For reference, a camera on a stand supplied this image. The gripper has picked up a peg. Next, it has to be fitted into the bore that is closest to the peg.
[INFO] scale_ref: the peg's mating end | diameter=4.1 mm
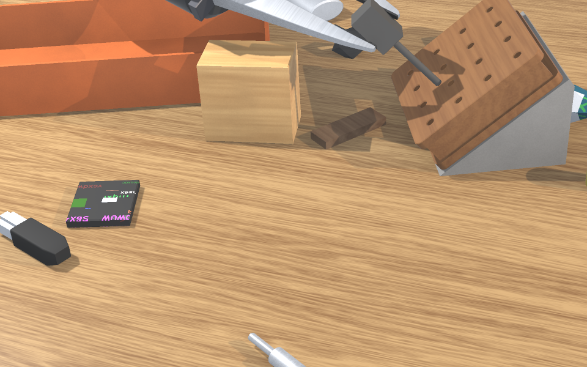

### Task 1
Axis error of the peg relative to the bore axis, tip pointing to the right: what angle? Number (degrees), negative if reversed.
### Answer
4
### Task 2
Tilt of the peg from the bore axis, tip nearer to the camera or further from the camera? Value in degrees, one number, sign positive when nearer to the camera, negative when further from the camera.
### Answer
11
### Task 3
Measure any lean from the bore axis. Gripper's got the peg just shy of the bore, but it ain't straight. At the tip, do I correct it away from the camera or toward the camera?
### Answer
Away
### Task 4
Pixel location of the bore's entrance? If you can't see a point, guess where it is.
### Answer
(450, 82)
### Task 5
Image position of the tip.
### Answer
(439, 83)
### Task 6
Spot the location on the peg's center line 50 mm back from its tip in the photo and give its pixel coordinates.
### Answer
(376, 25)
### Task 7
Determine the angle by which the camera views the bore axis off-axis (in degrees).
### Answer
60°
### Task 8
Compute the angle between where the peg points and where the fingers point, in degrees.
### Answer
39°
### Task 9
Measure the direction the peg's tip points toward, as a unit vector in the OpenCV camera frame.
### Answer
[0.73, 0.62, 0.28]
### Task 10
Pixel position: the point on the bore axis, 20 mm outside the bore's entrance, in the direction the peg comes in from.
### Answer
(429, 60)
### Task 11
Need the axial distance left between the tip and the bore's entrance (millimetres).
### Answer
4.1 mm
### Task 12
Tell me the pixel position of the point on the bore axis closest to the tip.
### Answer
(446, 78)
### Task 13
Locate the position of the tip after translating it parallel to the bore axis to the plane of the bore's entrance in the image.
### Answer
(443, 88)
